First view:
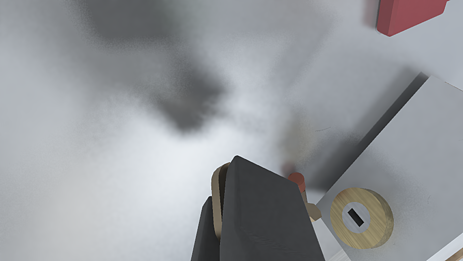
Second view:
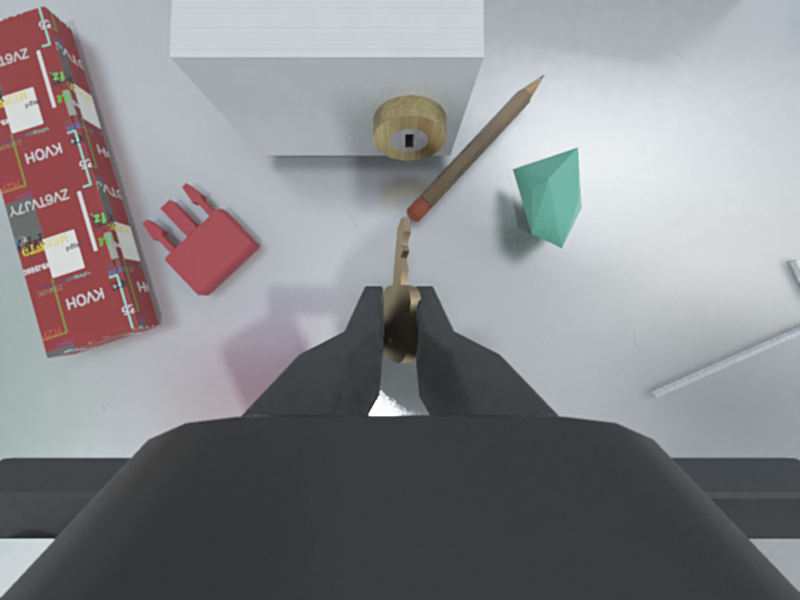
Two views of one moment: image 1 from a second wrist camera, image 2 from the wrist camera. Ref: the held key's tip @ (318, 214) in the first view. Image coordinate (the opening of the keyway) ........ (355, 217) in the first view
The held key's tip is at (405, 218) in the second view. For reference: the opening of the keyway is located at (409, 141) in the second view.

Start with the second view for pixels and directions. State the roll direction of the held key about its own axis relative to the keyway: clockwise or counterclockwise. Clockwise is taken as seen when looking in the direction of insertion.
clockwise
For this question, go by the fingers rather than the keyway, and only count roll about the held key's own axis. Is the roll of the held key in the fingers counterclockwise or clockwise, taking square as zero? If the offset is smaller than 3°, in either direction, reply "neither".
clockwise
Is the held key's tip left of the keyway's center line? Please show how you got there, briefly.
Leading end at (405, 218), keyway at (409, 141)
Gap along the axis ≈ 27.8 mm
Pushed straight in, it lands at (405, 140)
Its miss has a component of 4.3 px left
Scale that way ≈ 2.86 px/mm
Offset = 4.3 / 2.86 = 1.5 mm
Final answer: yes
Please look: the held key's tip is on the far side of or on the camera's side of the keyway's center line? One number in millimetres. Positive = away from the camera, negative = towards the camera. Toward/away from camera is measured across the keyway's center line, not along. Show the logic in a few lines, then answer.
The second view: leading end at (405, 218), keyway at (409, 141)
The first view: leading end at (318, 214), keyway at (355, 217)
Let g be the gap along the axis, d the offset away from the second view's camera, and s the offset to the right in the second view
s ≈ -1.5 mm
In the second view it looks 23.4 mm out along the axis: 0.85 g + 0.52 d = 23.4
In the first view it looks -0.6 mm across the axis (down is positive): -0.75 d + 0.66 s = -0.6
Solving: g = 27.8 mm, d = -0.5 mm
Final answer: -0.5
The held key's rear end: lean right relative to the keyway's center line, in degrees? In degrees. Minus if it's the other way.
-5
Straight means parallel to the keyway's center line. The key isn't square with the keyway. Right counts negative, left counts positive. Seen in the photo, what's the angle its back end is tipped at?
5°
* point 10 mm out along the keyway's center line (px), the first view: (342, 216)
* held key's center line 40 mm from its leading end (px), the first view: (238, 205)
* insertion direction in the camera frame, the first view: [0.81, 0.19, 0.56]
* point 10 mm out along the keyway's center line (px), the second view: (409, 168)
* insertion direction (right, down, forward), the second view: [0.00, -1.00, 0.04]
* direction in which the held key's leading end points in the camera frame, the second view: [0.08, -1.00, 0.04]
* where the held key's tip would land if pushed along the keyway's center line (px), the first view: (358, 215)
